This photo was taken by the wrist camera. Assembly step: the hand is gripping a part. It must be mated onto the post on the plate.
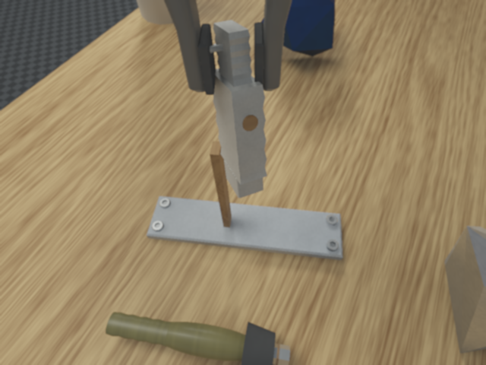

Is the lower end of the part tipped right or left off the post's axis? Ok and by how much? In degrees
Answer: right, 1 degree

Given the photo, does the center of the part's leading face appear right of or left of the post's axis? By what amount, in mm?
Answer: right, 9 mm

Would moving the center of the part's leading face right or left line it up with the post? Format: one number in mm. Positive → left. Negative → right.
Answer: 9

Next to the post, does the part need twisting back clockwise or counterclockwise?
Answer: clockwise

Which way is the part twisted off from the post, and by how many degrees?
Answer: Counterclockwise, 31°

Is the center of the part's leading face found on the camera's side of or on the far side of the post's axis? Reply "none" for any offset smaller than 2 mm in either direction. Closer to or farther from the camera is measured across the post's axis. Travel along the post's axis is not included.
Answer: camera's side

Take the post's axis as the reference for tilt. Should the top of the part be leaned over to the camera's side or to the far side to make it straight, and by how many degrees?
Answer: To the camera's side, 16 degrees.

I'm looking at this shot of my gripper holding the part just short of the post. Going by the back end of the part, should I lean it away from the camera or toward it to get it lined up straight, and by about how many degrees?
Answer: Toward the camera, 16°

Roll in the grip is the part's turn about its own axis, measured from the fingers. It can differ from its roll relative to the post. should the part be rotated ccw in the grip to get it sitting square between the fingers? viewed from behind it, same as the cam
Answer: no

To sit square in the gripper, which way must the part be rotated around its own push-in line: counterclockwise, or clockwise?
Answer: It must be rotated clockwise, by 24 degrees.

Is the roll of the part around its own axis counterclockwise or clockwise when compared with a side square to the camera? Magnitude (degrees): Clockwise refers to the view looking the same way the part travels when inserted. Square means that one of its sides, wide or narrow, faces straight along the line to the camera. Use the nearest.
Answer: counterclockwise, 19 degrees
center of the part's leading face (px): (244, 184)
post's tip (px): (215, 147)
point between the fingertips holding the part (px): (234, 83)
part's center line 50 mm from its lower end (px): (230, 31)
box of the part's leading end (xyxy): [225, 170, 264, 199]
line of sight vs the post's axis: 41 degrees
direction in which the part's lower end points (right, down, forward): [0.07, 0.76, 0.64]
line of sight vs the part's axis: 50 degrees
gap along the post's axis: 2 mm
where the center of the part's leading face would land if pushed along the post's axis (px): (244, 187)
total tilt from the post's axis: 16 degrees
